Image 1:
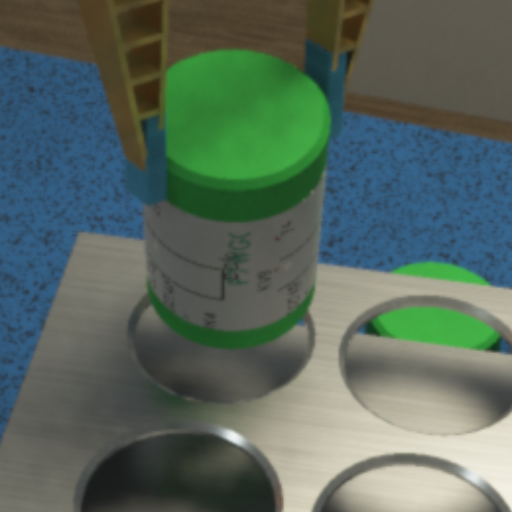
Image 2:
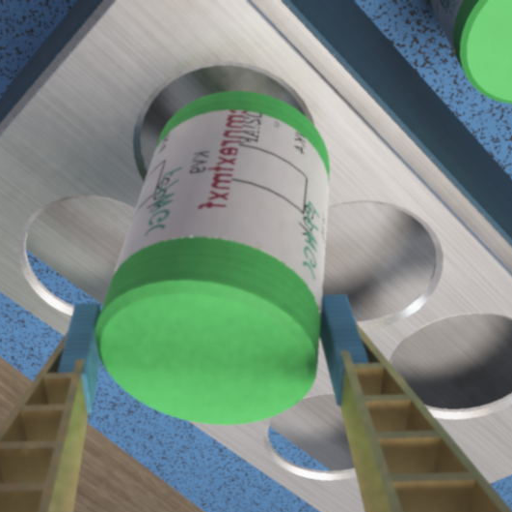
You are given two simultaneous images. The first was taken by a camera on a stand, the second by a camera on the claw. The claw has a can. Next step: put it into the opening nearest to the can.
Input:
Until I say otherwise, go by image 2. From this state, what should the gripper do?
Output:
Tilt the can's tail end 5° right and 7° to the near side, pivoting on its leading end. Move the can 6 mm left and 4 mm to the far side. Then guide it straight in.
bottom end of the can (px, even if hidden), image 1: [230, 283]
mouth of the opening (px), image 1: [221, 332]
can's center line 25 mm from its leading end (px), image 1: [232, 233]
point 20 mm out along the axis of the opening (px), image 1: [222, 287]
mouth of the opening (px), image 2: [224, 150]
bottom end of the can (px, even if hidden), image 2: [241, 164]
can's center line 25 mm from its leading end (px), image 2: [231, 218]
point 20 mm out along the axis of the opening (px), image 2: [220, 183]
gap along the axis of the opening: 15 mm
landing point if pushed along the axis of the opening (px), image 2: [243, 140]
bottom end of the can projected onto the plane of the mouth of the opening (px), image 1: [230, 317]
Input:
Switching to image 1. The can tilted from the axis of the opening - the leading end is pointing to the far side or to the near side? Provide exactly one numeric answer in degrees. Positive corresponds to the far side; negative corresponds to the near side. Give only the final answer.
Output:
9
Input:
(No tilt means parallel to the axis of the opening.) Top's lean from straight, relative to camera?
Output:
9° toward the camera.
